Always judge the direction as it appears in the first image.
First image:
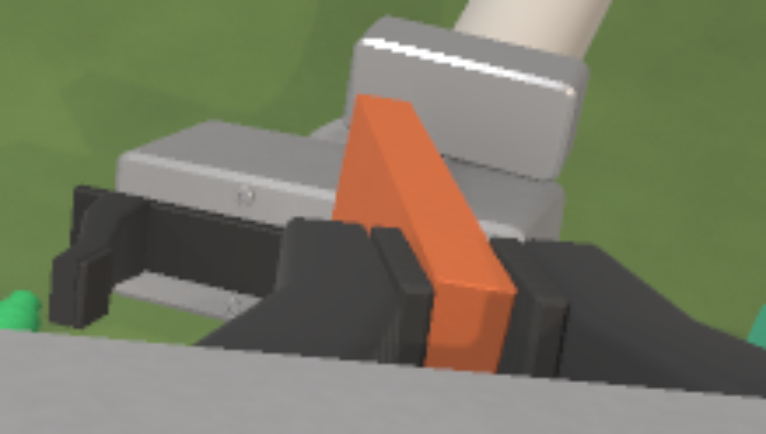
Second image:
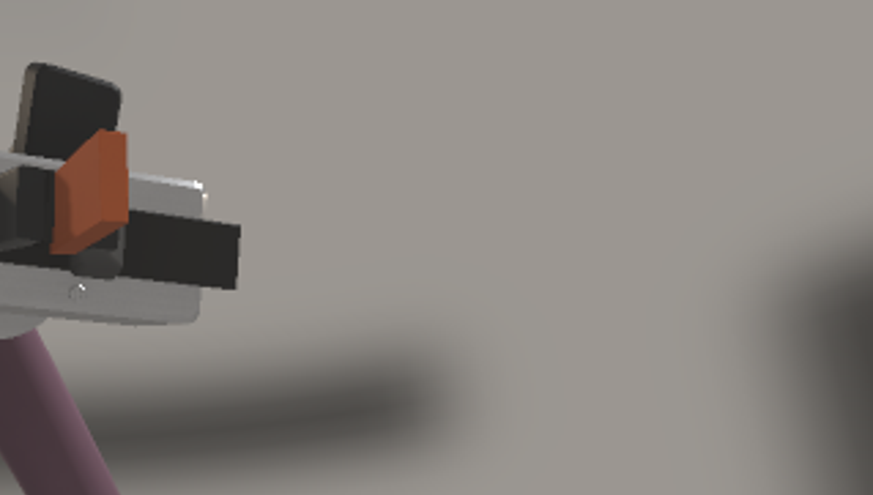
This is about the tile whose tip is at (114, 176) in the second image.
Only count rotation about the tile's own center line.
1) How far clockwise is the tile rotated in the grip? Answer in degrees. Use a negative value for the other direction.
3.7
